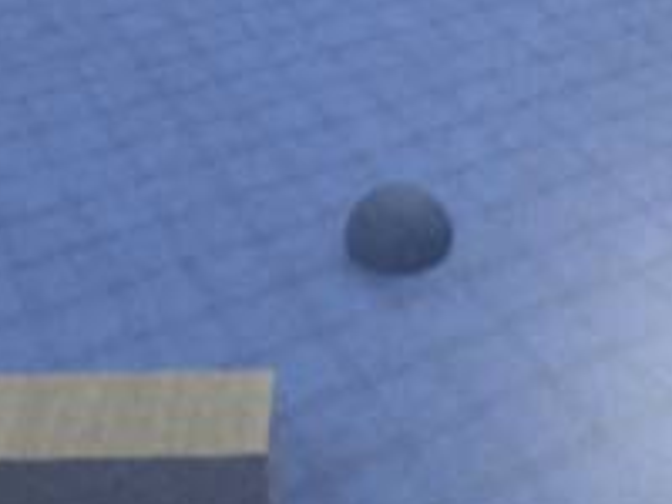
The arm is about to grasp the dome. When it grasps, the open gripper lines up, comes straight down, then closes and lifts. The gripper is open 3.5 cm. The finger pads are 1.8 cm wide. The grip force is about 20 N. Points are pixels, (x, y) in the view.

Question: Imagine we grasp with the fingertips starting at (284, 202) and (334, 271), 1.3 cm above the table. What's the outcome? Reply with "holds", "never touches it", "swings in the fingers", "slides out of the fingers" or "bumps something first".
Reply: never touches it
